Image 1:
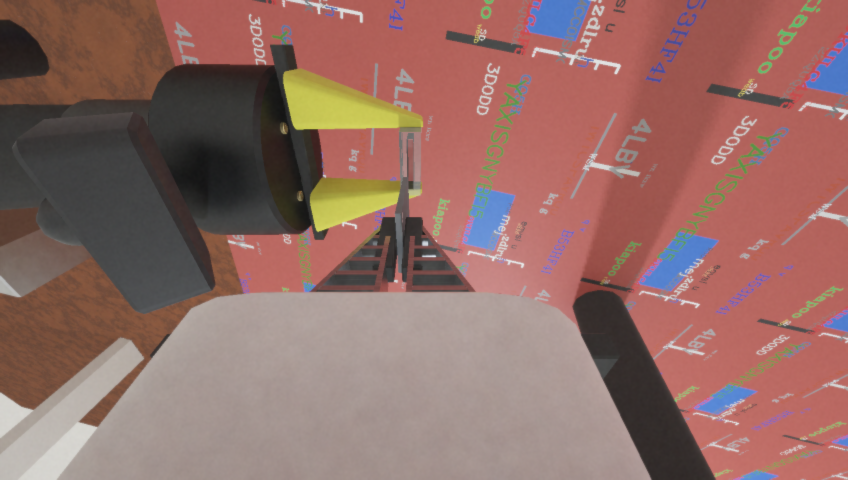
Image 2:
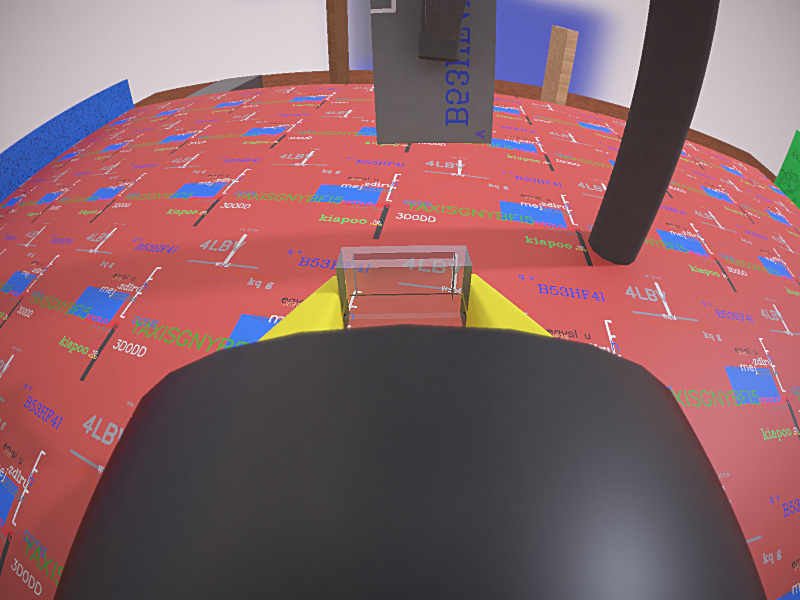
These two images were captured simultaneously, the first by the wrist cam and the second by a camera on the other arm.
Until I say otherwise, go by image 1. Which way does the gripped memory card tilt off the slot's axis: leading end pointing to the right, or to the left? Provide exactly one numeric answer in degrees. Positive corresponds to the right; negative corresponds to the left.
+1
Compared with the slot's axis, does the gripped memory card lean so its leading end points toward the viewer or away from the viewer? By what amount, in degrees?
0 degrees
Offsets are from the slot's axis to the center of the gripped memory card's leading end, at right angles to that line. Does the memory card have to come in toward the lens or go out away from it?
in
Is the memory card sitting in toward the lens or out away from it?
out
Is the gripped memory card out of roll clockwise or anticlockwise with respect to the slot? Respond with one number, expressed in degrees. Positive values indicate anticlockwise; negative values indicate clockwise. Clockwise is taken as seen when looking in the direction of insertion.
+1
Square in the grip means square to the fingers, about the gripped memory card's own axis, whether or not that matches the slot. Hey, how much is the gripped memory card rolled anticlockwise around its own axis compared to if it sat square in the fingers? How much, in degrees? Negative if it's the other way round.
0
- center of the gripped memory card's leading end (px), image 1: [406, 203]
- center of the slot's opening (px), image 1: [410, 165]
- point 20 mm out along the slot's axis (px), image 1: [408, 181]
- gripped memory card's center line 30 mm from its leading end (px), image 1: [400, 242]
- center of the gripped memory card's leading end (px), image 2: [434, 142]
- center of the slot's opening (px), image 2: [403, 255]
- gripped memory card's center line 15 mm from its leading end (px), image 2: [434, 72]
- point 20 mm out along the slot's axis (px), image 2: [402, 177]
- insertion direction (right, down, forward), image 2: [0.02, 0.81, 0.59]
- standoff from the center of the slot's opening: 0.0280 m
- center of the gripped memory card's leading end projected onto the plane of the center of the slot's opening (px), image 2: [431, 256]
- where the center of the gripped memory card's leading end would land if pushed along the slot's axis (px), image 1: [409, 178]
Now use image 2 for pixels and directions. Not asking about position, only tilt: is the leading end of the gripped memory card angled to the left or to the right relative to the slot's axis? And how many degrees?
right, 1 degree
